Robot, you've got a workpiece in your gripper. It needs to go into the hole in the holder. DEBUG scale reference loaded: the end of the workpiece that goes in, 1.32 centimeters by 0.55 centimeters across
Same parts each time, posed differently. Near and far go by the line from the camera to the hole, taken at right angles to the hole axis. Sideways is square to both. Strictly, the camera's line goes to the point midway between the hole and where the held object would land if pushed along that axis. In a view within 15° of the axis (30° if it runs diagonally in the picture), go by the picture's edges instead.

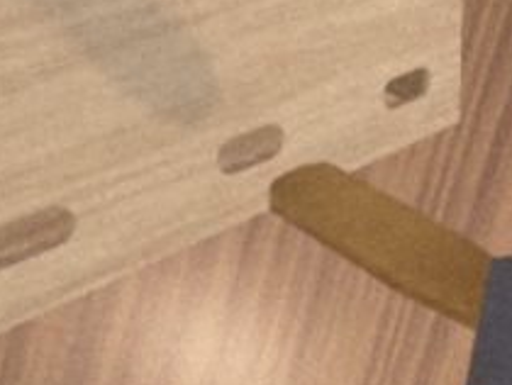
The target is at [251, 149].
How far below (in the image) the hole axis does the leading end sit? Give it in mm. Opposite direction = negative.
2
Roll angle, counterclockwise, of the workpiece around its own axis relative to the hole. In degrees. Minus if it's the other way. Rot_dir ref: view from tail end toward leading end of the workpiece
10
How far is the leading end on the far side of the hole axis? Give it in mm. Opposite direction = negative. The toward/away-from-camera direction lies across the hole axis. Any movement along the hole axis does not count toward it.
1
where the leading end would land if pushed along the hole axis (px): [250, 161]

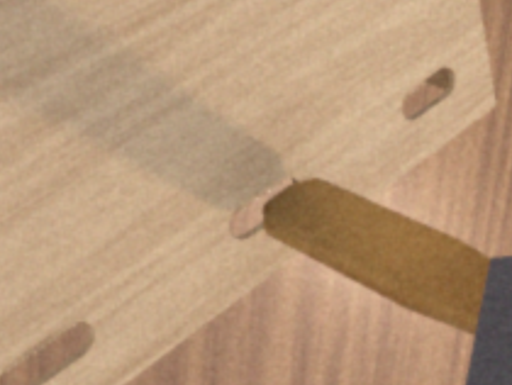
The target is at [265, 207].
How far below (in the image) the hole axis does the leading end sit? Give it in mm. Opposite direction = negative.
-2
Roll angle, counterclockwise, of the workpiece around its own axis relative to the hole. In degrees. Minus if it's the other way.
2
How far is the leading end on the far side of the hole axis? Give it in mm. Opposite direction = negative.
1
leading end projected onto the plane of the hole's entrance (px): [277, 197]

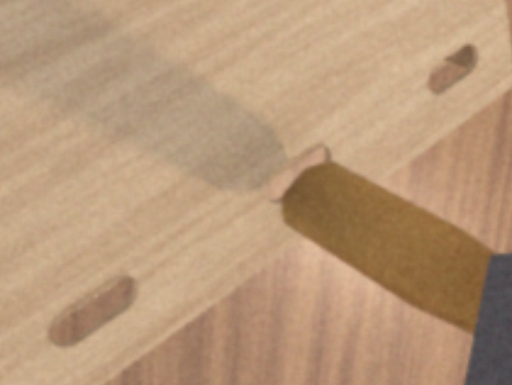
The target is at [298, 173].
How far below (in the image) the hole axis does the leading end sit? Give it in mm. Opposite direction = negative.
2
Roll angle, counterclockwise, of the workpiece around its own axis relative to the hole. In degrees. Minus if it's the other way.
21
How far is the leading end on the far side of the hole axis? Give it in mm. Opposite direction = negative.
-1
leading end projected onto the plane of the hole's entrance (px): [288, 180]

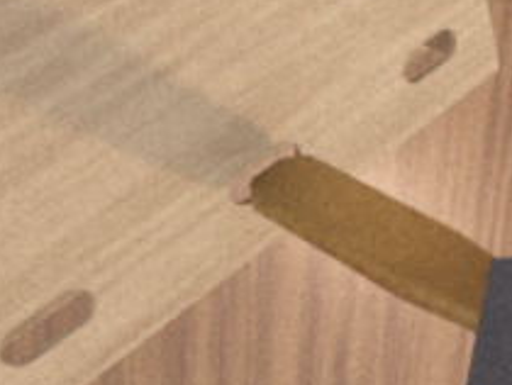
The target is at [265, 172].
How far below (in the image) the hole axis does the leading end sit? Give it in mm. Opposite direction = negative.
0
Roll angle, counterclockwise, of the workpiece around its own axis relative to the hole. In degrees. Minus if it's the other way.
0
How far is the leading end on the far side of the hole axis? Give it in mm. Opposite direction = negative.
0
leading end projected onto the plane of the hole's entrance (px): [265, 172]

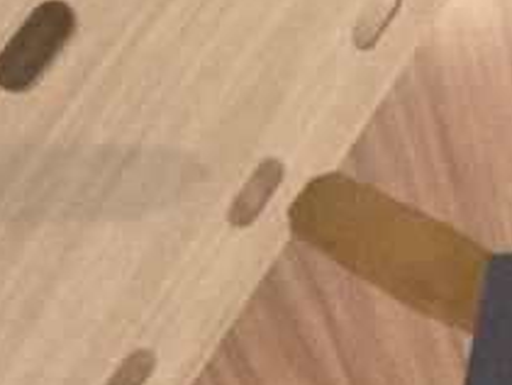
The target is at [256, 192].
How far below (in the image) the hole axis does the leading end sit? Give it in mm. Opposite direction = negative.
-3
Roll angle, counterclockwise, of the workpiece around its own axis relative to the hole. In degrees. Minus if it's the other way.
-6
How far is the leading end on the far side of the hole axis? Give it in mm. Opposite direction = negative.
0
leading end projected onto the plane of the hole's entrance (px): [268, 176]

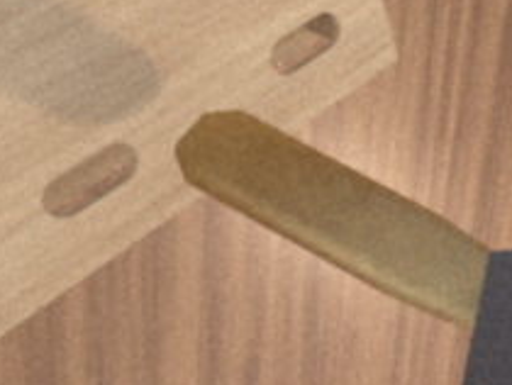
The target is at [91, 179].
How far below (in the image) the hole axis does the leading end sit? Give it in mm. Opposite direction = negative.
-13
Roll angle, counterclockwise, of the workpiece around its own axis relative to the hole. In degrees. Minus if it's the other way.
11
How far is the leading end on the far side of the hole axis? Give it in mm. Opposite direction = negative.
5
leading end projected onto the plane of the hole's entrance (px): [172, 122]

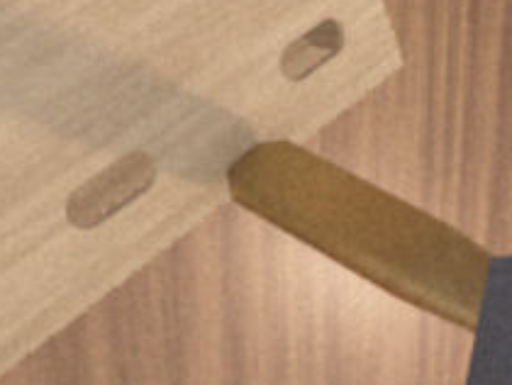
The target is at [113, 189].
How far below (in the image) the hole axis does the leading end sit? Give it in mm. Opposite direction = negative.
-11
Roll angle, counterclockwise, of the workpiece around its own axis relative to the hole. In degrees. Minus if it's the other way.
5
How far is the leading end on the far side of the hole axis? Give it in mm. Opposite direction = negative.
18
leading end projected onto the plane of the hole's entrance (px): [244, 161]

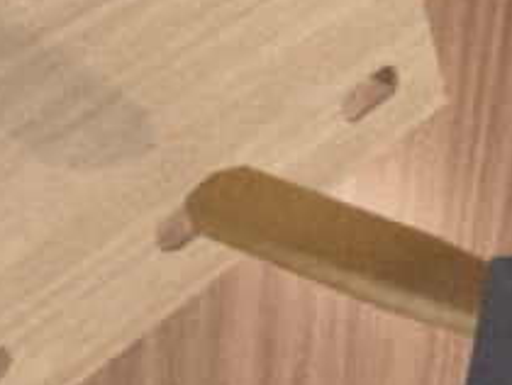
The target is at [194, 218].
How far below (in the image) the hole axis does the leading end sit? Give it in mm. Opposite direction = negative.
-4
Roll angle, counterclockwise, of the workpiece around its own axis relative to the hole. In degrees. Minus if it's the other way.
0
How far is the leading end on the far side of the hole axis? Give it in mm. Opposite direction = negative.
-8
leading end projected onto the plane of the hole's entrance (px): [177, 175]
